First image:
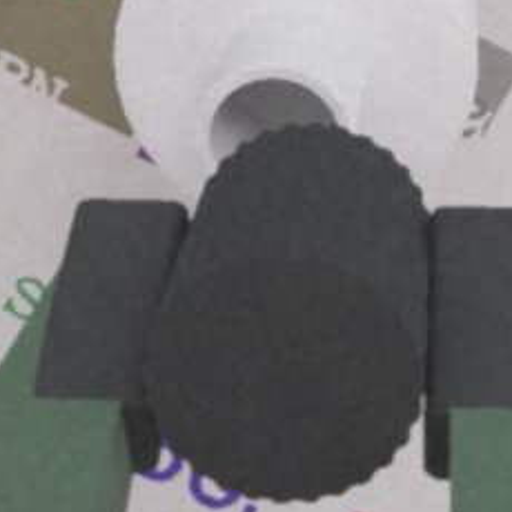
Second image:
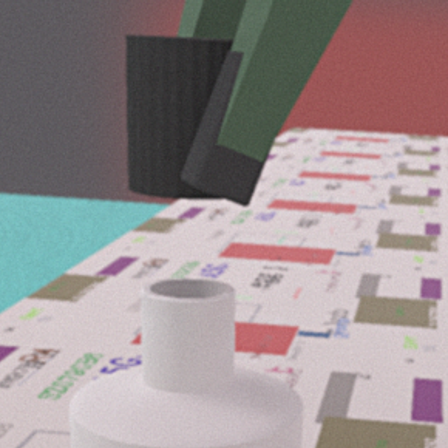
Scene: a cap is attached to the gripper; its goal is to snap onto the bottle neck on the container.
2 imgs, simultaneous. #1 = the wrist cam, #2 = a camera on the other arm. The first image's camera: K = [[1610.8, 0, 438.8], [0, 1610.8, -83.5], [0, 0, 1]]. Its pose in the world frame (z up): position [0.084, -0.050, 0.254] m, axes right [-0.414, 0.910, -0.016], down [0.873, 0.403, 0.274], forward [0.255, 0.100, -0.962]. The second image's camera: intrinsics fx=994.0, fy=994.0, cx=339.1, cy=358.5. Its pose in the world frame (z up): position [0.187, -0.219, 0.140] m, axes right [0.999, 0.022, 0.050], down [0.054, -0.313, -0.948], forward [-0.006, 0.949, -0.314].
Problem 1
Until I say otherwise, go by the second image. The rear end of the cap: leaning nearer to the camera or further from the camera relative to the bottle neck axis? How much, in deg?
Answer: 0.0°
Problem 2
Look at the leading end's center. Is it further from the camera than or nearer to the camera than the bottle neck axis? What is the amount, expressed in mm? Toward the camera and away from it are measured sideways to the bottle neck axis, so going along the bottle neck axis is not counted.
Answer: 6.1 mm further
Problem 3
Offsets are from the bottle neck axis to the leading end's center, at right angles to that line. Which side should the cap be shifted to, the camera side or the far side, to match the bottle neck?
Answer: The camera side, 6.1 mm.
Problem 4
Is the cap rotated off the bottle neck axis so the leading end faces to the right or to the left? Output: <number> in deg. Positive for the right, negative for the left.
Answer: 0.0
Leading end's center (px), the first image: [313, 232]
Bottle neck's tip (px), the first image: [274, 139]
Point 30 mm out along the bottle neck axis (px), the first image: [237, 273]
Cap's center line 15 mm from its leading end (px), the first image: [298, 309]
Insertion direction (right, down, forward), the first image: [0.02, -0.27, 0.96]
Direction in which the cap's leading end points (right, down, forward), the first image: [0.02, -0.27, 0.96]
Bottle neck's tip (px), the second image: [188, 288]
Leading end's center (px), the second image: [192, 189]
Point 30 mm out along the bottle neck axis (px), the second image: [188, 124]
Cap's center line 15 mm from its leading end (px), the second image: [192, 107]
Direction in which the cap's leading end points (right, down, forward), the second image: [-0.05, 0.95, 0.31]
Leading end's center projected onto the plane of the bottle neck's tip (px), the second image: [191, 280]
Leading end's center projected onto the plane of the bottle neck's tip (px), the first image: [327, 158]
